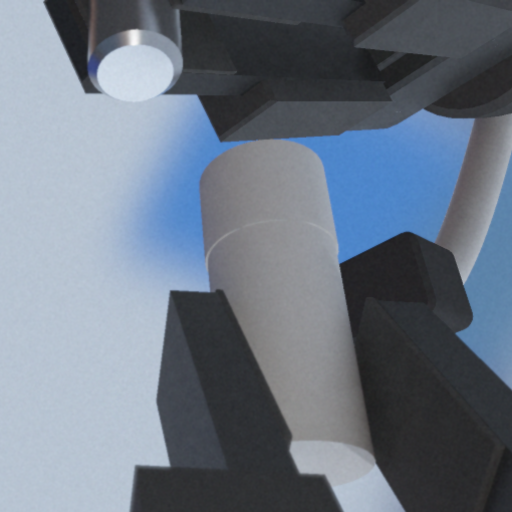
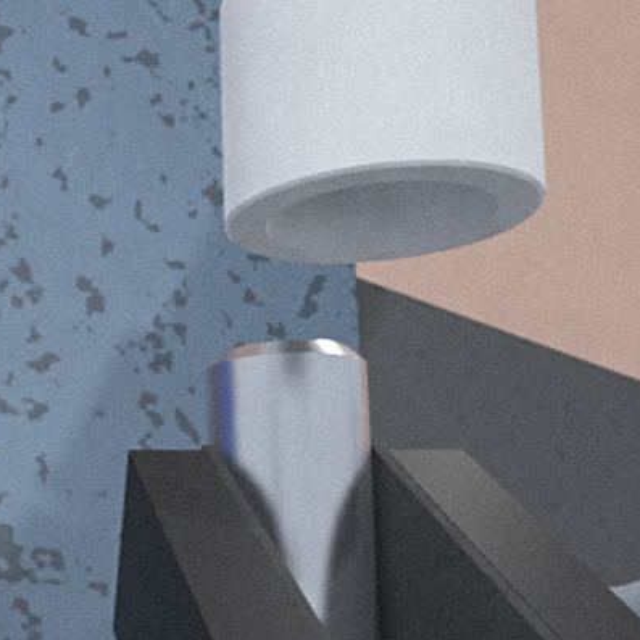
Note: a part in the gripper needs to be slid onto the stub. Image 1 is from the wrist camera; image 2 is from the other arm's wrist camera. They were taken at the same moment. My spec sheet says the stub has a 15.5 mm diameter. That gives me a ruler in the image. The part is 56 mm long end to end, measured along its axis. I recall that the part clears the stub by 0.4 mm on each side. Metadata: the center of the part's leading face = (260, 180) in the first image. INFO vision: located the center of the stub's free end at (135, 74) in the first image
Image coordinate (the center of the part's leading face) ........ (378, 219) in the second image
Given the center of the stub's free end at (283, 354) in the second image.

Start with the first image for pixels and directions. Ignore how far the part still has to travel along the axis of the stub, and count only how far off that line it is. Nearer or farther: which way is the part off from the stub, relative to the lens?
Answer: Farther

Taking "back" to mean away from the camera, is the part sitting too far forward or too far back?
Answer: too far back

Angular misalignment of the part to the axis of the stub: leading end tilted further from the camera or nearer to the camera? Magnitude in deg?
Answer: Further, 0.9°

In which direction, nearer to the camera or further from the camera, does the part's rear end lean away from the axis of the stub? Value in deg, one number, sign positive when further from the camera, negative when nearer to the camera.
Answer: -0.9

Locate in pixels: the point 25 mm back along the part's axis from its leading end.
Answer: (275, 294)

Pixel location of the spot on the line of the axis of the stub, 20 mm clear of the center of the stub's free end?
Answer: (137, 169)

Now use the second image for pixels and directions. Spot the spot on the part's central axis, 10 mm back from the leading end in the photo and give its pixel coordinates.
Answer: (373, 93)

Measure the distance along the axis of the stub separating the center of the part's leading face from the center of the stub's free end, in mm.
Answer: 2.6 mm

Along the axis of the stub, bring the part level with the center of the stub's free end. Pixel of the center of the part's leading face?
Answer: (380, 254)

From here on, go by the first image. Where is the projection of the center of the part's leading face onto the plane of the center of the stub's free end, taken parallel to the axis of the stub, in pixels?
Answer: (259, 169)

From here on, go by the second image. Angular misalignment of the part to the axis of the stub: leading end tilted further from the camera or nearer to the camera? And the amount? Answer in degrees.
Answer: Nearer, 0.8°

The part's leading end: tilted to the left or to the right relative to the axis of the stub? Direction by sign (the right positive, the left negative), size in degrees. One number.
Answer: -0.6
